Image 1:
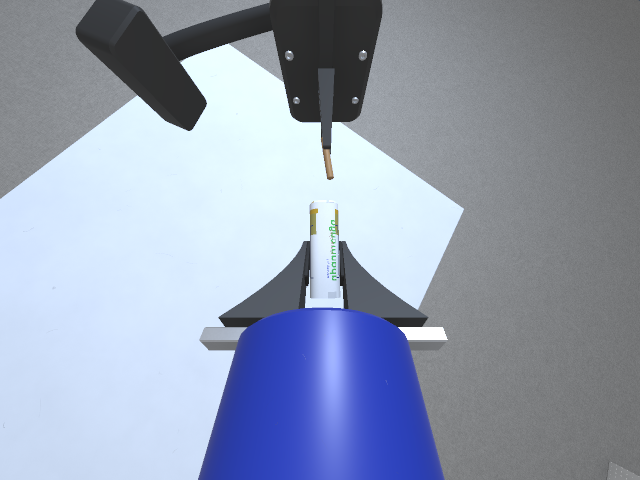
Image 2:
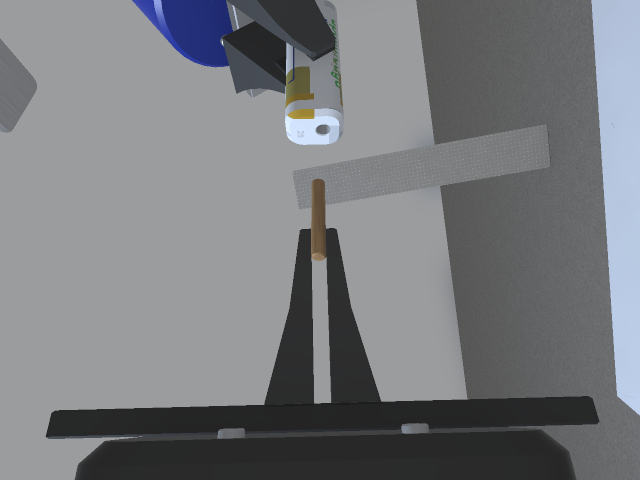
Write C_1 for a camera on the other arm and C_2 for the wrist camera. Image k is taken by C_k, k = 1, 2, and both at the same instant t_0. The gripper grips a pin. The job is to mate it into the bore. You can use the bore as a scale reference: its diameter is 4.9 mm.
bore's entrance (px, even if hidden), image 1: (323, 206)
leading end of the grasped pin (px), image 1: (330, 178)
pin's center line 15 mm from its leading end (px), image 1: (326, 156)
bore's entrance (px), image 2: (323, 130)
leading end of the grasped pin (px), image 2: (318, 182)
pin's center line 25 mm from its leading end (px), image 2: (318, 248)
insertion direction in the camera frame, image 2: [-0.02, -0.91, 0.42]
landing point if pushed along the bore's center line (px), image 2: (317, 139)
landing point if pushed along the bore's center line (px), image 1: (331, 204)
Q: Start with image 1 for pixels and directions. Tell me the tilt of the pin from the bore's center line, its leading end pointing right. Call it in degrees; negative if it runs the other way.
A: 8
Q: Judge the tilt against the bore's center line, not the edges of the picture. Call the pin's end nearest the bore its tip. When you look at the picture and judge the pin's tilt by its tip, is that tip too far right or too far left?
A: The tip is too far right.
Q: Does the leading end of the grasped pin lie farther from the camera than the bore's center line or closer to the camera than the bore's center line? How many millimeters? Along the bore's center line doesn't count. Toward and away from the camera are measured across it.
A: closer, 2 mm
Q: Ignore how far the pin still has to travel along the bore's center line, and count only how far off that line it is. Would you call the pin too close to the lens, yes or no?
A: Yes
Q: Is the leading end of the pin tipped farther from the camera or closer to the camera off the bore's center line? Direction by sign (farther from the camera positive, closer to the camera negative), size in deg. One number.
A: 1
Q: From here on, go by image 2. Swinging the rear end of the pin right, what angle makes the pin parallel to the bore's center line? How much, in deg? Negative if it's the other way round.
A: 1
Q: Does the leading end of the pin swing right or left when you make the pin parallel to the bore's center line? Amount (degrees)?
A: left, 1°
